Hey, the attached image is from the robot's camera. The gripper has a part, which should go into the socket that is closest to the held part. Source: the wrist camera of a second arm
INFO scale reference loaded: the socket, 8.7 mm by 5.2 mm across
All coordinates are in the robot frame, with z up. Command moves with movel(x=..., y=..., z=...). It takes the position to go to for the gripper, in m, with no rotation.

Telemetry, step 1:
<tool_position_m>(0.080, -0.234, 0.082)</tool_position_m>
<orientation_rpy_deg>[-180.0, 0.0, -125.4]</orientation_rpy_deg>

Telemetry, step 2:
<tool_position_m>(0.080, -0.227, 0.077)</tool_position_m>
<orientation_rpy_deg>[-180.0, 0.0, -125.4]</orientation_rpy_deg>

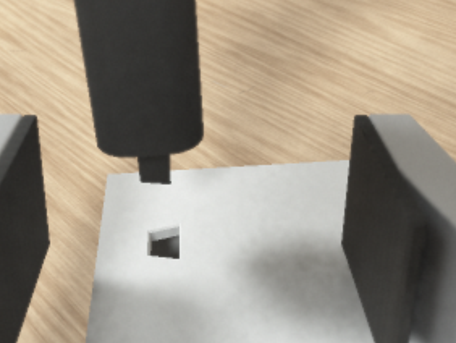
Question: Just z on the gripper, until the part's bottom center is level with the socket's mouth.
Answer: movel(x=0.080, y=-0.227, z=0.060)
